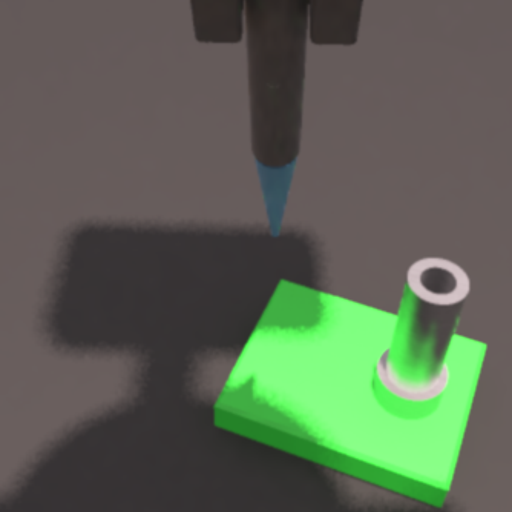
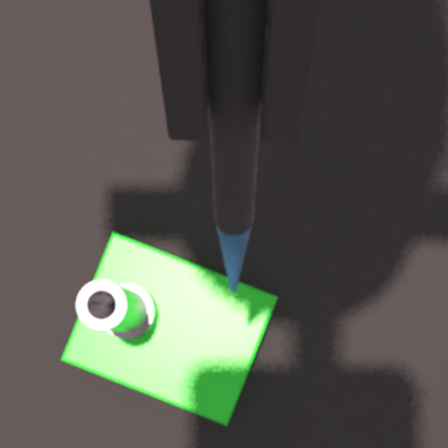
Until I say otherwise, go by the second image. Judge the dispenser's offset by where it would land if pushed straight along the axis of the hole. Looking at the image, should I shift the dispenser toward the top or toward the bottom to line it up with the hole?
Shift it toward the bottom of the image.
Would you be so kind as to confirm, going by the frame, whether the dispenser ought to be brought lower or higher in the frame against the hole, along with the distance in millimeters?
Lower, 2.7 mm
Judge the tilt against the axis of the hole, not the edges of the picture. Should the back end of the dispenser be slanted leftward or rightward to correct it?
It should be slanted leftward.
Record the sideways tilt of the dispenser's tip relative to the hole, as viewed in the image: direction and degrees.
Left, 2°
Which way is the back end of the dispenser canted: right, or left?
It's canted right.
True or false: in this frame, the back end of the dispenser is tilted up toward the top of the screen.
True
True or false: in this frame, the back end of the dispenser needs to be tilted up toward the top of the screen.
False
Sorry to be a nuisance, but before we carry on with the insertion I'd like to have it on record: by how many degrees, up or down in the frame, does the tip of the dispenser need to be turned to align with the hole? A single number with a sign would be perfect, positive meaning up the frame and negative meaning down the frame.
+21°
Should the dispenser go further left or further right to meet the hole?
left
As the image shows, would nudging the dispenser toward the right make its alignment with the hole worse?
Yes
